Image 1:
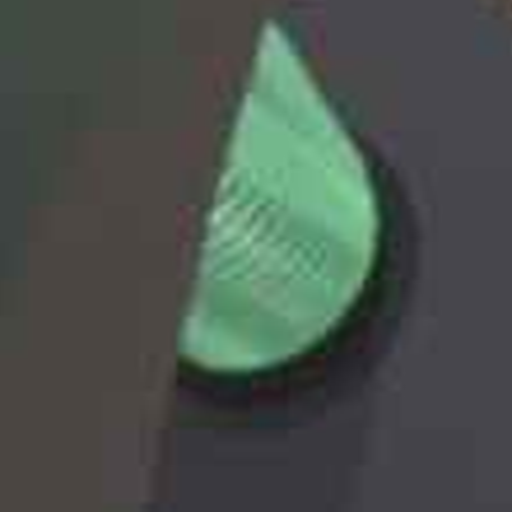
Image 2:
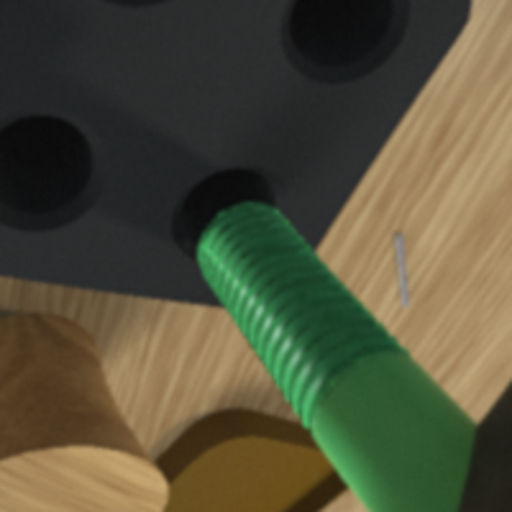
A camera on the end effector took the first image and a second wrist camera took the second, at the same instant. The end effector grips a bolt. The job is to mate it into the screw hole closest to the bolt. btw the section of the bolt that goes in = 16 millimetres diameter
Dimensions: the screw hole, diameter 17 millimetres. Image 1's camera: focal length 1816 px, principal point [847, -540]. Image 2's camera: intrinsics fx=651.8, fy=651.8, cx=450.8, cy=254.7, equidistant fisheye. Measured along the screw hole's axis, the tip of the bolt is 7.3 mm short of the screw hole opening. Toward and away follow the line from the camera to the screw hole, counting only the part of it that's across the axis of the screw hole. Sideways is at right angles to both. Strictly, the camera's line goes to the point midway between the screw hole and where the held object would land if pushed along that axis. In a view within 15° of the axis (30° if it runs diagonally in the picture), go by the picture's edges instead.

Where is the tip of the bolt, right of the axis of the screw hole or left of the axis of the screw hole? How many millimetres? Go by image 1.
Left, 0.1 mm
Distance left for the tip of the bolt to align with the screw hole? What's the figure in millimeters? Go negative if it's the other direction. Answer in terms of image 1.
-0.1
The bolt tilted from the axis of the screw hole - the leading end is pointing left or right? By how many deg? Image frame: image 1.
Right, 10°
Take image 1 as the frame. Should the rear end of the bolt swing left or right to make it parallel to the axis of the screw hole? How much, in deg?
Right, 10°
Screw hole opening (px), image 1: [262, 266]
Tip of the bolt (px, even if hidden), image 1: [256, 242]
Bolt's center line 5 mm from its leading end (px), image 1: [237, 221]
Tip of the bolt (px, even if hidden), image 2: [242, 244]
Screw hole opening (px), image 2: [231, 217]
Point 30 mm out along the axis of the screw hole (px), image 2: [294, 349]
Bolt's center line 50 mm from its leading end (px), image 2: [424, 469]
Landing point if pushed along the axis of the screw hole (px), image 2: [229, 216]
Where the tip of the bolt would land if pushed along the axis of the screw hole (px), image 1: [262, 272]
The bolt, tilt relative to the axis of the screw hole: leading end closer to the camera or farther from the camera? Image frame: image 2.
Farther
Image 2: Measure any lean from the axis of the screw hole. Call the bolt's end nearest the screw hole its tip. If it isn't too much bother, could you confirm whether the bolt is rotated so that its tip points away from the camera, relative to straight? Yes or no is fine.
Yes
